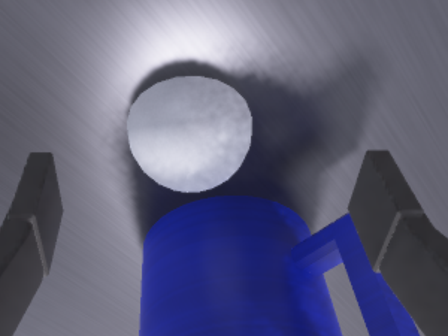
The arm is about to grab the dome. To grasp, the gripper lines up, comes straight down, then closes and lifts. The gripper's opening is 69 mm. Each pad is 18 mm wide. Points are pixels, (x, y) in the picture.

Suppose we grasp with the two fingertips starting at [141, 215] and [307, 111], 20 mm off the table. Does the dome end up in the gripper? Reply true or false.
false
